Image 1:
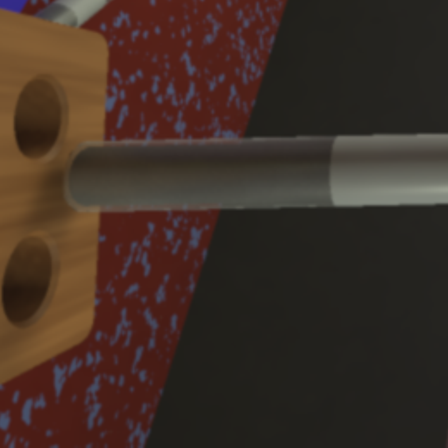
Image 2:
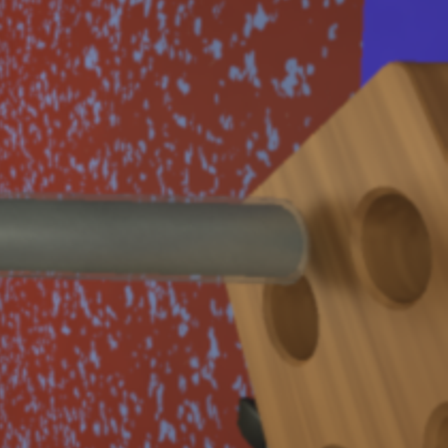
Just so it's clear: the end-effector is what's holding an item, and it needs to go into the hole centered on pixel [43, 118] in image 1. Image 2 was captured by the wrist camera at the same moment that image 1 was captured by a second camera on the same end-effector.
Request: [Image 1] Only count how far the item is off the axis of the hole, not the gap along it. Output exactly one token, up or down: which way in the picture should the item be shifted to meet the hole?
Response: up

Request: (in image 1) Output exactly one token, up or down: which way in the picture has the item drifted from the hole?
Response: down

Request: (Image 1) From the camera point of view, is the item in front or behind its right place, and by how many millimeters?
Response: Behind, 9 mm

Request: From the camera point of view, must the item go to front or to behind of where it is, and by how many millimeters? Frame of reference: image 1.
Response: To front, 9 mm
